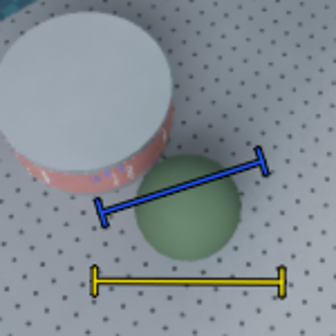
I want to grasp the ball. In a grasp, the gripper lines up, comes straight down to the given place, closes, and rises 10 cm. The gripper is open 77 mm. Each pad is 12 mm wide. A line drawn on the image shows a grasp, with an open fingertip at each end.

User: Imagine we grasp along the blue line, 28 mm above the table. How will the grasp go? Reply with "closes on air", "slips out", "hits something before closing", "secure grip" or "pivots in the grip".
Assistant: secure grip
